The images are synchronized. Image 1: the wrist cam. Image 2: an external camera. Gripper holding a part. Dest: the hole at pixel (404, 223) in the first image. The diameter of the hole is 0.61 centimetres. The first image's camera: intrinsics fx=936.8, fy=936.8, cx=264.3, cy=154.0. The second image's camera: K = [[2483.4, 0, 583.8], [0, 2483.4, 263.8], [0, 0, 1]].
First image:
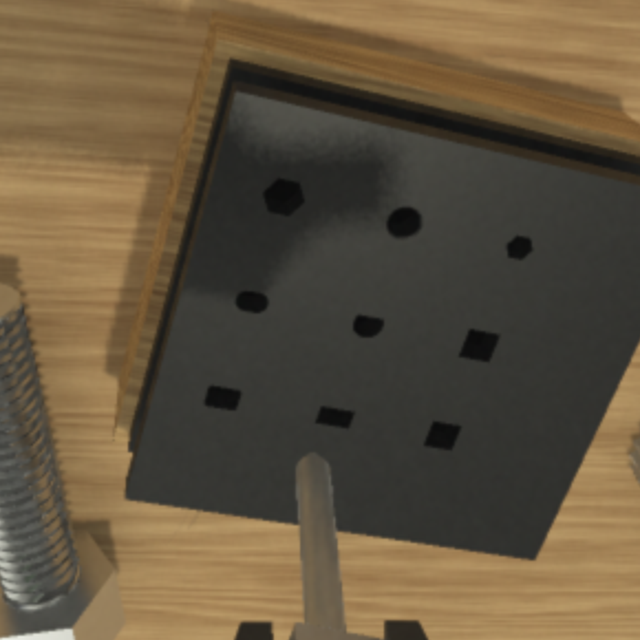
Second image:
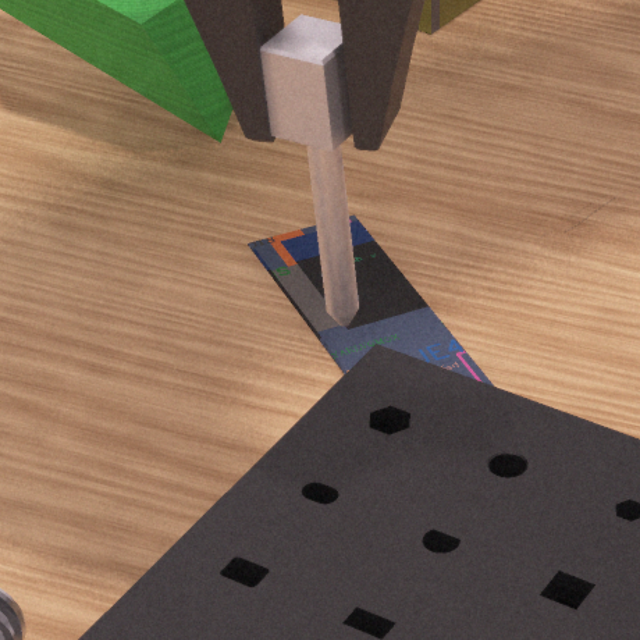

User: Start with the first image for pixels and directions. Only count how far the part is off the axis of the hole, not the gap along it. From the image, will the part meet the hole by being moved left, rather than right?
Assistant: No
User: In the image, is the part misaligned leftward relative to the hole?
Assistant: Yes
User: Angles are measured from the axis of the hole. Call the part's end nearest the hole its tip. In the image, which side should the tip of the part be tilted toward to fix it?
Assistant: Left
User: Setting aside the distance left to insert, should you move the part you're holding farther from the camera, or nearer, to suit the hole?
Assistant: Nearer
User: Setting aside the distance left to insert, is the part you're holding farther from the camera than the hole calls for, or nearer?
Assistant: Farther
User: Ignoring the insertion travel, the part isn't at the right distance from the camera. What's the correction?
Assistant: Bring it closer to the camera.
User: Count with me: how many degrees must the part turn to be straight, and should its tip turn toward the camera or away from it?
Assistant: 1.5 degrees, toward the camera.
